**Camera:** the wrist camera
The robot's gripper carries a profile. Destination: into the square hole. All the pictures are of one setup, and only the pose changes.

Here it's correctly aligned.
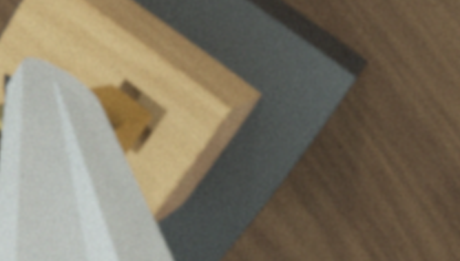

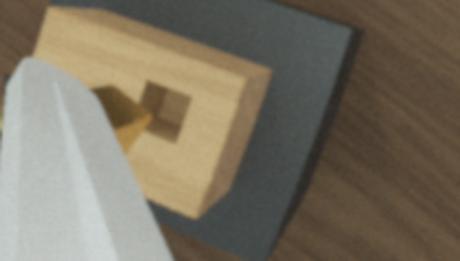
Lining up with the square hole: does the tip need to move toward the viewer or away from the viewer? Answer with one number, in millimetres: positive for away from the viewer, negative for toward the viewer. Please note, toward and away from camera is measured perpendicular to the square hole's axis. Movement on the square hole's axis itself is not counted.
-1
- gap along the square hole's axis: 23 mm

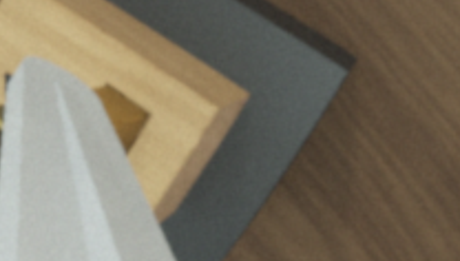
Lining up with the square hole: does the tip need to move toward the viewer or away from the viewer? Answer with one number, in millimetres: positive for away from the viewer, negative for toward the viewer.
0
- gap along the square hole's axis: 0 mm
